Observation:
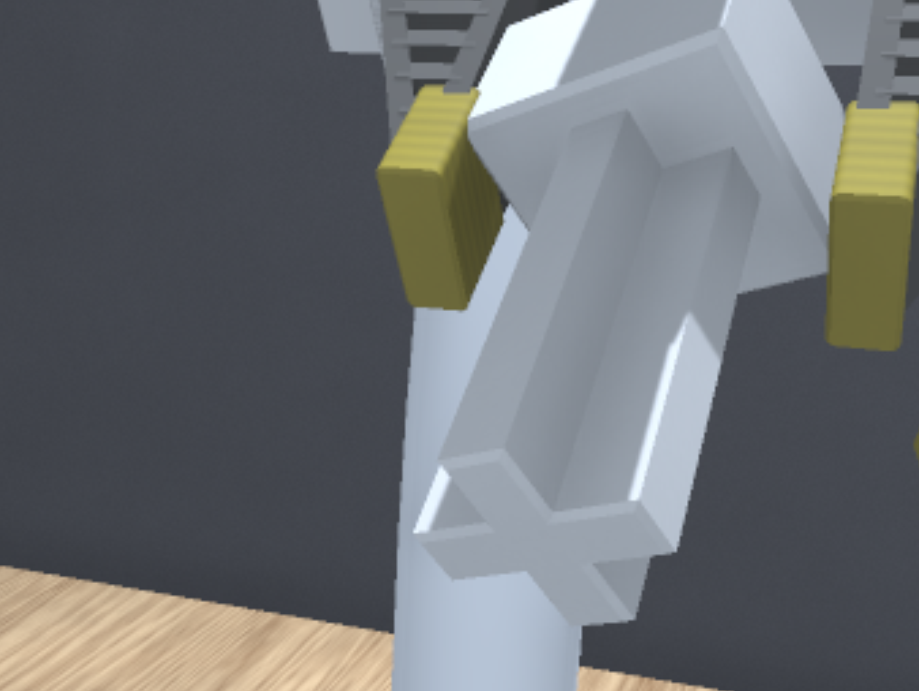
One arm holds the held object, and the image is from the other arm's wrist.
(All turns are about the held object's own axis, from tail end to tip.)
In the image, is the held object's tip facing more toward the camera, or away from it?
Toward
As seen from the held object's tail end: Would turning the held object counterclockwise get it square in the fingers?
Yes
